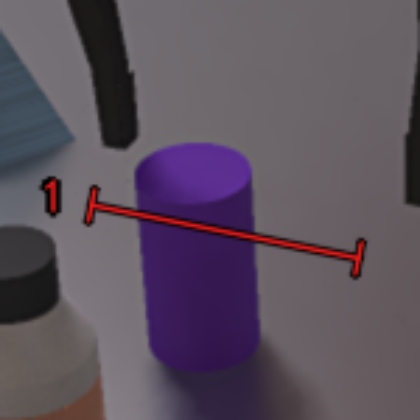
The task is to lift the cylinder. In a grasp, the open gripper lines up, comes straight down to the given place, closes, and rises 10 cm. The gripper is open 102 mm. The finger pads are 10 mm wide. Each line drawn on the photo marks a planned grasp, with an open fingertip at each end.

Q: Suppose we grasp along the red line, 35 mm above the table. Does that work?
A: No
